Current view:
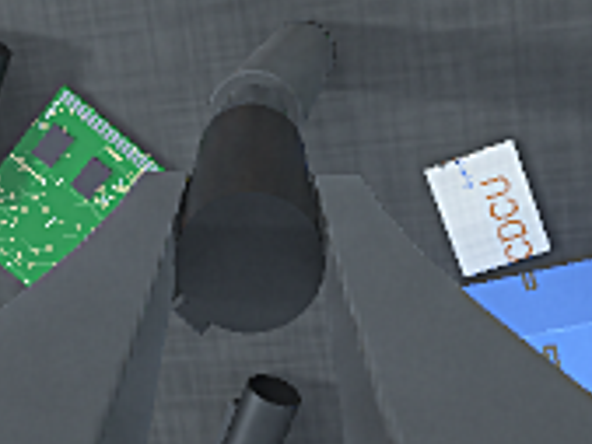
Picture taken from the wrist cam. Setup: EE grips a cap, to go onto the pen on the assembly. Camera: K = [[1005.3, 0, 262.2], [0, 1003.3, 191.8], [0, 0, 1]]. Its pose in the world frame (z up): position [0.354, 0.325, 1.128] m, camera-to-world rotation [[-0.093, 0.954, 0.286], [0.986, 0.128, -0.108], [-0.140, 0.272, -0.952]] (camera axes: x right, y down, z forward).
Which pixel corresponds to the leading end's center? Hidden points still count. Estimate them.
x=251, y=155

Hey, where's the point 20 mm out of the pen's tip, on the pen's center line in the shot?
x=211, y=175

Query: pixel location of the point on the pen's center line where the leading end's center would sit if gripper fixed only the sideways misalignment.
x=222, y=160

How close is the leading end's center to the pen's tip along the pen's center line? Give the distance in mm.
10.9 mm

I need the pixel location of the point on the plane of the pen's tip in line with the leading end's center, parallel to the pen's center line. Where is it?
x=261, y=140

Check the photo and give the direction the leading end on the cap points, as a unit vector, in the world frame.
[0.00, -0.15, -0.99]

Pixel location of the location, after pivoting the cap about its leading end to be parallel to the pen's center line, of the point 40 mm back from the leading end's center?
x=199, y=237

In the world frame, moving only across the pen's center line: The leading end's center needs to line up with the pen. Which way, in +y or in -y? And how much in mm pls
-y, 4.4 mm

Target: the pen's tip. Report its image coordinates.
x=234, y=144

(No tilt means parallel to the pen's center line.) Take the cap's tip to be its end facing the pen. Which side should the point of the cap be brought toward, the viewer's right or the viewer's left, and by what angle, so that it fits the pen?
The viewer's right, 8.4°

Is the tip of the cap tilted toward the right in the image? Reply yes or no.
no

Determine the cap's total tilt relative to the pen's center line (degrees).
8.5 degrees
